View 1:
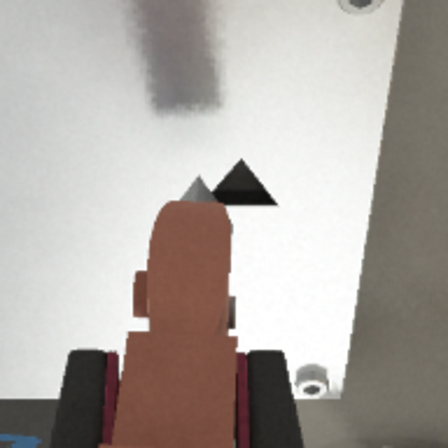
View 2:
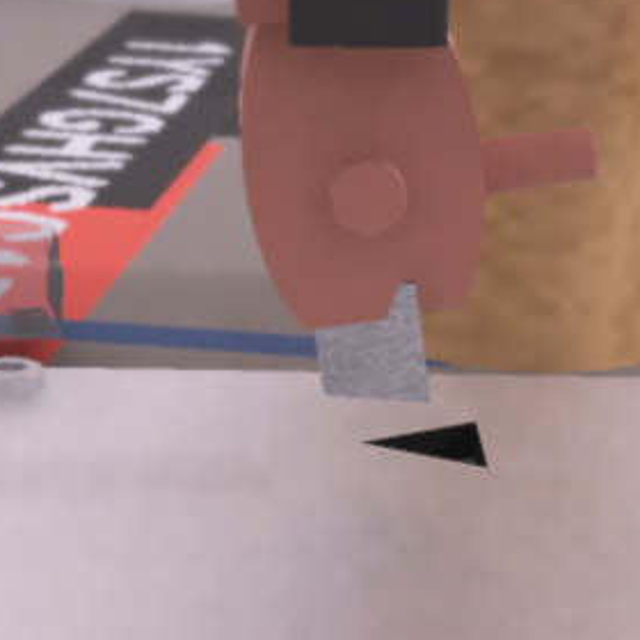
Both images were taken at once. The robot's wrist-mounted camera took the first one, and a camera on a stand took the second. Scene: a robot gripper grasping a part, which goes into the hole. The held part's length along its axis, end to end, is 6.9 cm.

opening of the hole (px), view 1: (239, 190)
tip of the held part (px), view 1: (198, 205)
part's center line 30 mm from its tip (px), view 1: (183, 375)
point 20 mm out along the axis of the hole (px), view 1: (244, 310)
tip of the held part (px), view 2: (392, 386)
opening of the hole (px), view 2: (441, 443)
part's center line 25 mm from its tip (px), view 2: (350, 72)
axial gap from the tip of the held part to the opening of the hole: 6.5 mm
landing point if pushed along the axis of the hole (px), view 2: (388, 467)
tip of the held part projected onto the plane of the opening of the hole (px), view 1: (198, 168)

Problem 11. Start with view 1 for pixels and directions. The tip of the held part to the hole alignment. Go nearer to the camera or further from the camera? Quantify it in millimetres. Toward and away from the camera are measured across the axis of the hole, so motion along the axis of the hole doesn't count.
further, 4.6 mm

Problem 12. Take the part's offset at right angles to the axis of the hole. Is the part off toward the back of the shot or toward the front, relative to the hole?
Toward the front

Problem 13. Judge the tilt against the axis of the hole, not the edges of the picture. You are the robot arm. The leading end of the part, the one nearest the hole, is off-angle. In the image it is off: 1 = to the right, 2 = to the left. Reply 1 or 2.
1

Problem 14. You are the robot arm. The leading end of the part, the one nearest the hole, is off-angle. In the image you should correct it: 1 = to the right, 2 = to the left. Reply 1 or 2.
2

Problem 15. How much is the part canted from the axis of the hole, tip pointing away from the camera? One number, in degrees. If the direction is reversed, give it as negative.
10

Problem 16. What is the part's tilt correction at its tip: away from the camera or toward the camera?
The tip needs 10° toward the camera.
